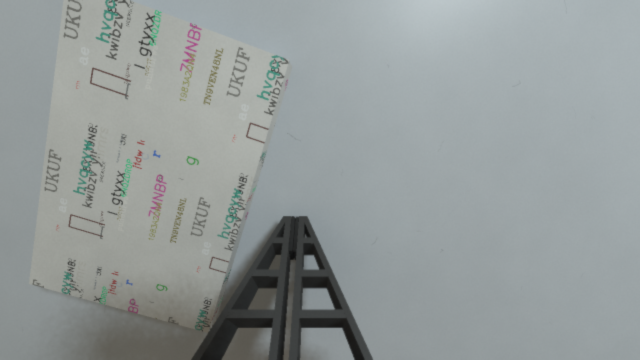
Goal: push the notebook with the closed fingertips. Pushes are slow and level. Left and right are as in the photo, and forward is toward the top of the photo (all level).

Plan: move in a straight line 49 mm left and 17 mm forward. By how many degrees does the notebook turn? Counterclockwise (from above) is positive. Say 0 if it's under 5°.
0
